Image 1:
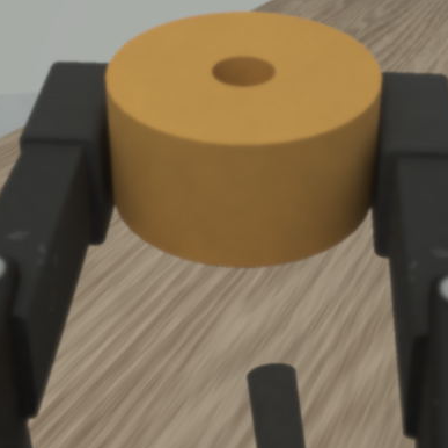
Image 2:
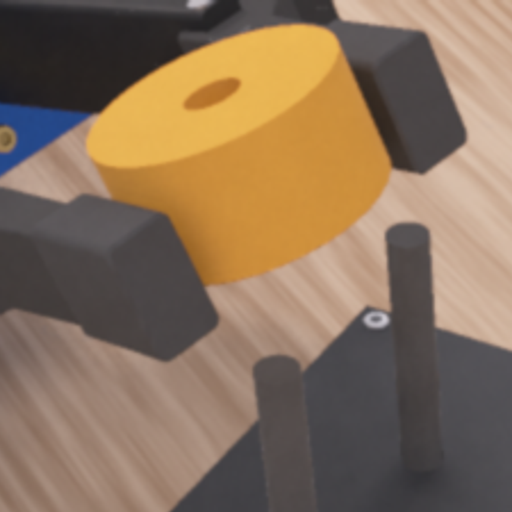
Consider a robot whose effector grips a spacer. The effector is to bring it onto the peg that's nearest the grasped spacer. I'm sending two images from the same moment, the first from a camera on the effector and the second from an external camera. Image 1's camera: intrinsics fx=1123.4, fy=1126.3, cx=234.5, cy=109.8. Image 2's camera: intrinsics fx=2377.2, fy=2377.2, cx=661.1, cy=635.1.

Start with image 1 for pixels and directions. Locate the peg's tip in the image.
[271, 373]
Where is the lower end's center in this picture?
[243, 188]
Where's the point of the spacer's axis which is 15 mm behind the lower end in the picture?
[243, 94]
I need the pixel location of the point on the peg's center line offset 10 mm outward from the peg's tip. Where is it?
[262, 308]
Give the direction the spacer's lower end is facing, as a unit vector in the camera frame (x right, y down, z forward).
[0.00, 0.86, 0.51]
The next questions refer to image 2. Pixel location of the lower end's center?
[269, 213]
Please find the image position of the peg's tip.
[276, 369]
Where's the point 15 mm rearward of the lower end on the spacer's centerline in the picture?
[223, 117]
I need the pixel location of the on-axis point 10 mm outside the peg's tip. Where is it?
[270, 313]
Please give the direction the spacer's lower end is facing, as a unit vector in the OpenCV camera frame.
[0.31, 0.75, 0.58]
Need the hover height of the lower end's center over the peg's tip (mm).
27.4 mm
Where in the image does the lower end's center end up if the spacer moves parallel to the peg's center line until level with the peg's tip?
[287, 372]
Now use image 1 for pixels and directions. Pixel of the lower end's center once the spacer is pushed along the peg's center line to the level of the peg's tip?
[267, 369]
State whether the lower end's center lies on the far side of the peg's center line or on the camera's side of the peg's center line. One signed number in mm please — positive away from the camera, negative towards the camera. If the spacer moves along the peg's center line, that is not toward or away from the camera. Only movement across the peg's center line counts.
1.7
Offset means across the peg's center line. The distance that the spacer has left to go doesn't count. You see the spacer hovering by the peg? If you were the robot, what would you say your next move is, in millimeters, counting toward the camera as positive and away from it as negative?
+1.7 mm
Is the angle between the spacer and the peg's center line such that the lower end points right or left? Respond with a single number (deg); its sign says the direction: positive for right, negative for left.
-7
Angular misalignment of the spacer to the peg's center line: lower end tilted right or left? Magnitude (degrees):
left, 7 degrees
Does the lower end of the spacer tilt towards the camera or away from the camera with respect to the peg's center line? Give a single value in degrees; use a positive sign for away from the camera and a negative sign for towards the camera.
19
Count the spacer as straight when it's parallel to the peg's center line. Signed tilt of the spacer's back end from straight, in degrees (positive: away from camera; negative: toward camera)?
-19°
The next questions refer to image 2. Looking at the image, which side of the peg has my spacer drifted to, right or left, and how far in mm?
Right, 1.4 mm
